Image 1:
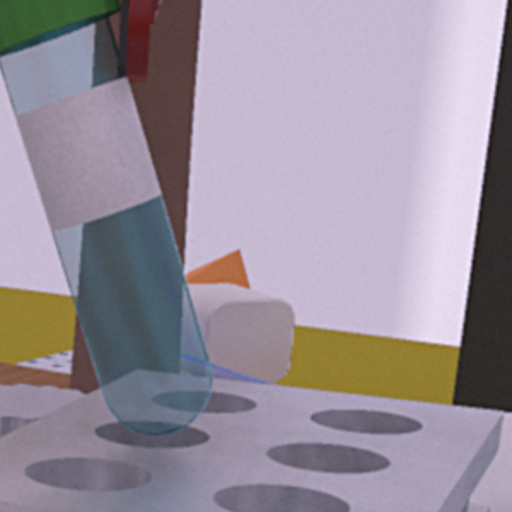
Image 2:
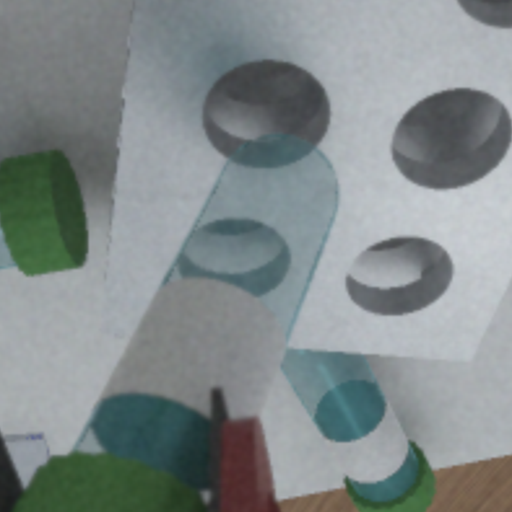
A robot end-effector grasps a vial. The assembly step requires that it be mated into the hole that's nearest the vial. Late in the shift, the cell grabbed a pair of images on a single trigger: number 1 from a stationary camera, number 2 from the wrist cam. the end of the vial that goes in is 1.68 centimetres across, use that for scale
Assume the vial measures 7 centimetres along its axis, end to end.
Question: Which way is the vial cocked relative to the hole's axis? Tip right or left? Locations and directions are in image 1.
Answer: Right
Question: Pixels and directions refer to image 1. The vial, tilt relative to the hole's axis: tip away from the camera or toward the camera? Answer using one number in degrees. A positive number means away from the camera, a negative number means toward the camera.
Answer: -1
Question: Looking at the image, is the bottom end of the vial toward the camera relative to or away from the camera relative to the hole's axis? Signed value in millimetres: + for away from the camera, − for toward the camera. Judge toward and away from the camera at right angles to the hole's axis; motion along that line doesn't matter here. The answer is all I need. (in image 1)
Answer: -6.4
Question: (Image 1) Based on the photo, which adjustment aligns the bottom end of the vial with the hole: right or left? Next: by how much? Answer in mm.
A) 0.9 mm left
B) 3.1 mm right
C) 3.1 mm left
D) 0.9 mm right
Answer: C
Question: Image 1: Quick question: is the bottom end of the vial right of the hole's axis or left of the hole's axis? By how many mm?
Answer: Right, 3.1 mm
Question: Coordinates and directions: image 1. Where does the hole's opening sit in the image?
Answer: (151, 434)
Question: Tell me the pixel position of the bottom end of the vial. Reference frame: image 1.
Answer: (172, 431)
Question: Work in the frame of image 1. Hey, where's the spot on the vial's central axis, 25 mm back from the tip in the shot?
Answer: (124, 273)
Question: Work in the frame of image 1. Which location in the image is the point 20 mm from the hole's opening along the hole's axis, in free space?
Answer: (160, 306)
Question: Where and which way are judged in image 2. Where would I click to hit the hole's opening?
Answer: (266, 116)
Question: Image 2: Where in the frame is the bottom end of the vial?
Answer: (294, 159)
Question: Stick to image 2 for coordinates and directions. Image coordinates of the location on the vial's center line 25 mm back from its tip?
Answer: (241, 277)
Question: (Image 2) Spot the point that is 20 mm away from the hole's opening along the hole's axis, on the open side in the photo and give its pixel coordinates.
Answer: (277, 206)
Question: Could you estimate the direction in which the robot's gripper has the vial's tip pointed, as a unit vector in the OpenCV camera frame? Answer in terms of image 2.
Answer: [0.25, -0.68, 0.69]
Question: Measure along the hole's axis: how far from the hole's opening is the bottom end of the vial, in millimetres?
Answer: 2.2 mm
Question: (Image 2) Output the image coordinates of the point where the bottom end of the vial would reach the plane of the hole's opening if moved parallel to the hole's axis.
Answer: (293, 150)
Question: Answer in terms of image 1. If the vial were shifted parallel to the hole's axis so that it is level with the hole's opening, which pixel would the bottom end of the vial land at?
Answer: (171, 445)
